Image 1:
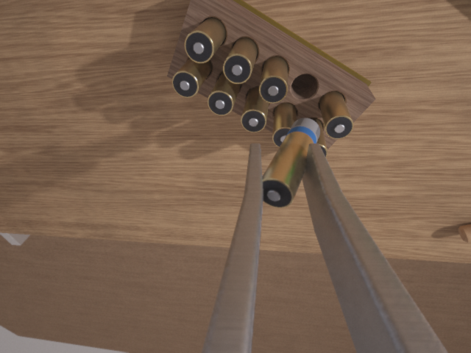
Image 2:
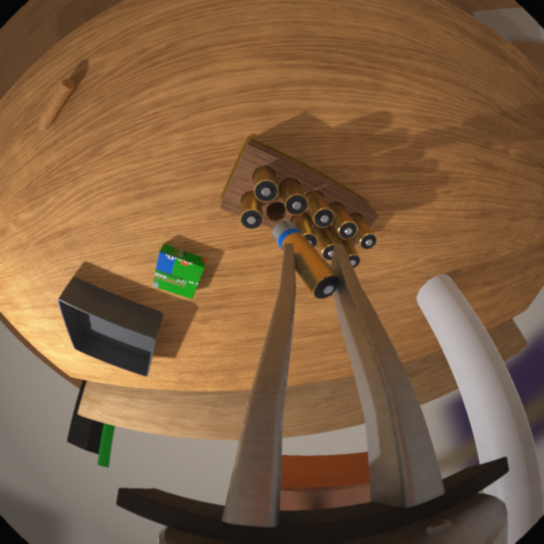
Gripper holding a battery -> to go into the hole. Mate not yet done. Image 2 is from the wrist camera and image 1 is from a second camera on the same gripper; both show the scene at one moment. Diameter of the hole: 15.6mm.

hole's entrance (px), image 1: (304, 87)
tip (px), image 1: (305, 130)
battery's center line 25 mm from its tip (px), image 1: (292, 157)
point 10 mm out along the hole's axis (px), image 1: (305, 94)
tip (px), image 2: (283, 231)
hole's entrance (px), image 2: (277, 211)
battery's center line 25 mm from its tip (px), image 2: (302, 255)
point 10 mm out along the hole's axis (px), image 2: (278, 217)
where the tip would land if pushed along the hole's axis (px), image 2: (277, 203)
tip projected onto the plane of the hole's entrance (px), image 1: (302, 97)
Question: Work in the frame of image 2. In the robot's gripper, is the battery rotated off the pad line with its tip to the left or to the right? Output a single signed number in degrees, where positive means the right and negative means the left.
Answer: -22
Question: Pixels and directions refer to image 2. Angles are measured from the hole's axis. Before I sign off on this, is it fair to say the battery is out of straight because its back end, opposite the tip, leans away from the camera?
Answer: Yes
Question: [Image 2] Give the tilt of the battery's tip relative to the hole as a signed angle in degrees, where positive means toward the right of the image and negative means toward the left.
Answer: -16°
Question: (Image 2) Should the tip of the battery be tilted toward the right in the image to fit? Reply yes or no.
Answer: yes
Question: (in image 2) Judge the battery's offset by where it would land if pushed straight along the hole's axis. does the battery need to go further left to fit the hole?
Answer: yes
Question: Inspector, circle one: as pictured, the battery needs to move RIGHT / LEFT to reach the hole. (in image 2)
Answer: Left
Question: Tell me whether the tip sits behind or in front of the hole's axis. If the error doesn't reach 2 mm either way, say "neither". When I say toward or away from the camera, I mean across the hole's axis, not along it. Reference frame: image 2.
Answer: in front
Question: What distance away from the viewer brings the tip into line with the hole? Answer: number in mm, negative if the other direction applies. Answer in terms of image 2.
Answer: 6.1
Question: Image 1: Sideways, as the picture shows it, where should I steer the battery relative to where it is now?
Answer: Further right
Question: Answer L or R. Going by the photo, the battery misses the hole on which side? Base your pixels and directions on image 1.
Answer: L
